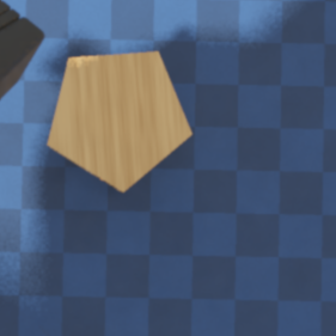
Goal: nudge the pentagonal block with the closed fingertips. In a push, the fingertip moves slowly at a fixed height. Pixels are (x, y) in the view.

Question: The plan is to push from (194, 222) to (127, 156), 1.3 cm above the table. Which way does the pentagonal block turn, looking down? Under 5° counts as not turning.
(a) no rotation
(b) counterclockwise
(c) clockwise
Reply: c
